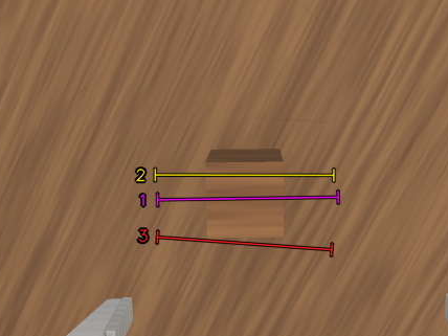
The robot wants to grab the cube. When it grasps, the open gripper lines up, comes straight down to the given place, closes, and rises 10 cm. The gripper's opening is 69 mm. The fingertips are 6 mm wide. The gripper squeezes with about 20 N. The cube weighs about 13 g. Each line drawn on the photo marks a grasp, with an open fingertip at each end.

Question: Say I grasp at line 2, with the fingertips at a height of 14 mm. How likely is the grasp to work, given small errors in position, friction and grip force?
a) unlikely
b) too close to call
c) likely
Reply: c
